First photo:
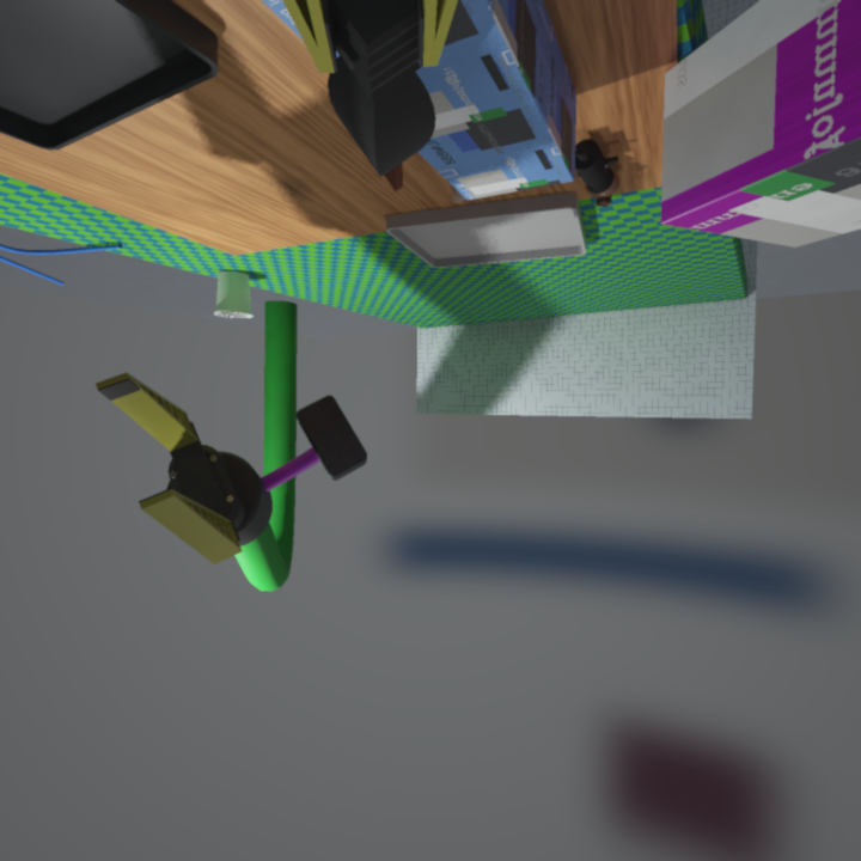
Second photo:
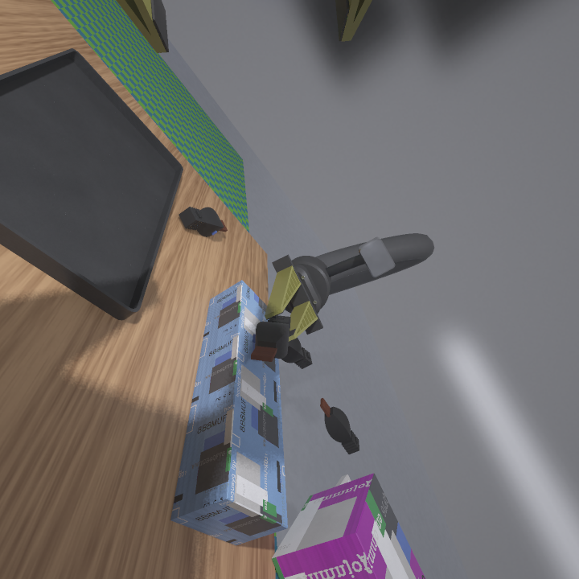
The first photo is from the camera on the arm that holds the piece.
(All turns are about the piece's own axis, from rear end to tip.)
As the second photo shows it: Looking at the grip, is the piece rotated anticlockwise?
No
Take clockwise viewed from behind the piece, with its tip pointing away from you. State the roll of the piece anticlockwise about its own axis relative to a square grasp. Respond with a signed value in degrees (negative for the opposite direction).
30
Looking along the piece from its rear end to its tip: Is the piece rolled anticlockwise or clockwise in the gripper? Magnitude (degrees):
Anticlockwise, 30°
